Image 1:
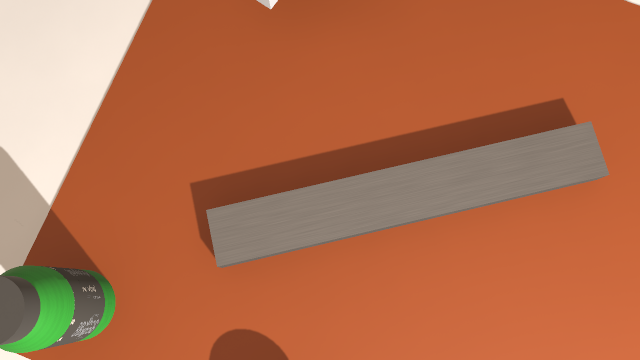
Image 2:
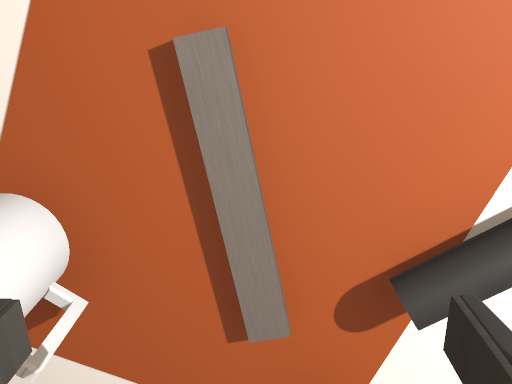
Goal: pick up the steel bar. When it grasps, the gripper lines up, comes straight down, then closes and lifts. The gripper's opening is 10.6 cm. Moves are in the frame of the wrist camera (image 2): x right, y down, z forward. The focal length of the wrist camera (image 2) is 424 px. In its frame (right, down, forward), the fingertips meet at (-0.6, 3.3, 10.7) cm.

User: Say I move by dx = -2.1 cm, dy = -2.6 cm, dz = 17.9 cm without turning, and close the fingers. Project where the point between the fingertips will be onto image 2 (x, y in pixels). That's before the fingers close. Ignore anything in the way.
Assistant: (216, 202)

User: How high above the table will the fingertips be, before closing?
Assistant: 0.7 cm

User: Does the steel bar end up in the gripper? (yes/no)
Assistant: yes
